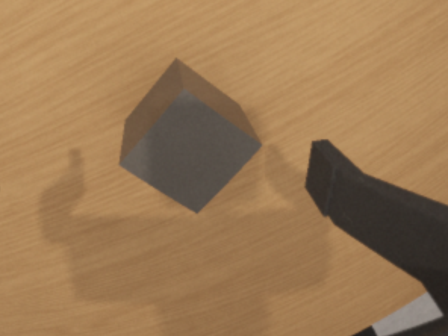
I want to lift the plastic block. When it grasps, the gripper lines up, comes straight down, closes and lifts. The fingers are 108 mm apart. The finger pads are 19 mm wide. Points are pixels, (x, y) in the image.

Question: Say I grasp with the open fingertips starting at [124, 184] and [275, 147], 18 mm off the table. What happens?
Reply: It slips out as the fingers close.
